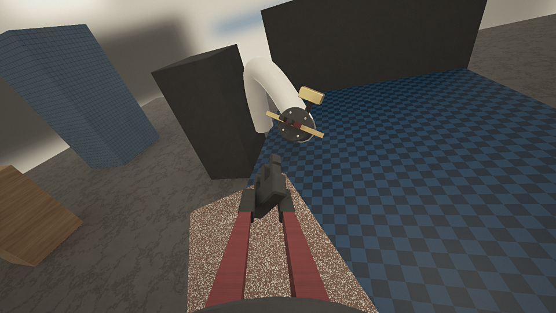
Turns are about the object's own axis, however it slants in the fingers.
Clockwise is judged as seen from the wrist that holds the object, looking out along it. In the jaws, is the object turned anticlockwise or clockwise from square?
clockwise

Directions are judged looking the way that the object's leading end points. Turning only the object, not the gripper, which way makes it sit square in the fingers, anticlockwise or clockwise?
anticlockwise

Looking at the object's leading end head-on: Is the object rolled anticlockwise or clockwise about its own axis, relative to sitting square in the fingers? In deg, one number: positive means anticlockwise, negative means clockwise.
25

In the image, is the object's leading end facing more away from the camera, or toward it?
away
